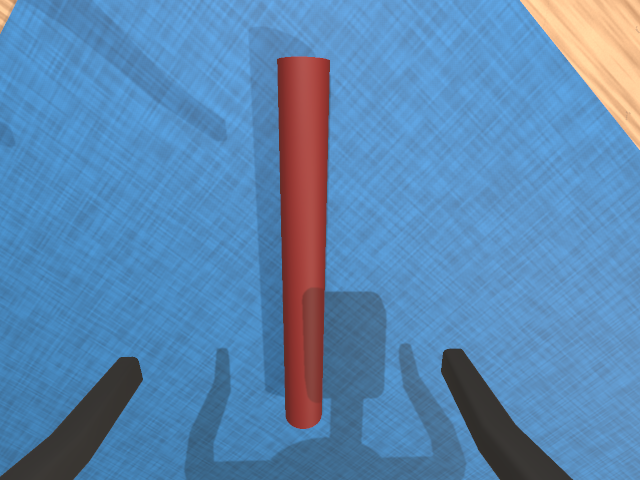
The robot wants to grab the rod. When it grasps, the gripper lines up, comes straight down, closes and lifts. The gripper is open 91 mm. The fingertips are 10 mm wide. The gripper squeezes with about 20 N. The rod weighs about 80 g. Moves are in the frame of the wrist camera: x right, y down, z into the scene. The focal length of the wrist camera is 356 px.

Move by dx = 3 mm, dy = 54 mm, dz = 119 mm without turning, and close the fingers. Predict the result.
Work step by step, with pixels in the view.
Open fingertips: (240, 386) and (383, 382)
Their height above the table: 8 mm
Way in: clear.
The fingers overlap it by 16 mm from their tips.
Width at the pads: 23 mm
Once gripped, the pads press on it head-on.
Weight: about 80 g
Center of mass: (303, 269), 83 mm horizontally from the middle of where it's gripped
The pads can hold that.
Answer: It's held firmly, and lifts cleanly.

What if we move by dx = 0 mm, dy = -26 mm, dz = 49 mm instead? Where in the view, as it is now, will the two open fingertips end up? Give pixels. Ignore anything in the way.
(197, 270) and (403, 265)

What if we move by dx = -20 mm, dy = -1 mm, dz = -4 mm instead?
(64, 371) and (376, 363)
